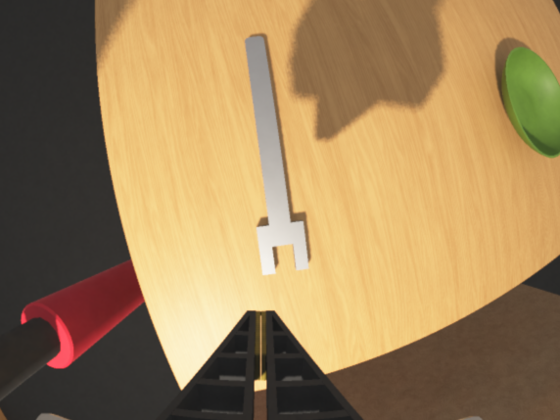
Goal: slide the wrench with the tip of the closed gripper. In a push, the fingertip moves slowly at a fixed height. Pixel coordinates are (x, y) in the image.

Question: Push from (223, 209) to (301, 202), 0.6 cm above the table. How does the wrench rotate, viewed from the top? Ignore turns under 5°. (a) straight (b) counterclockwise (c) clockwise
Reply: b
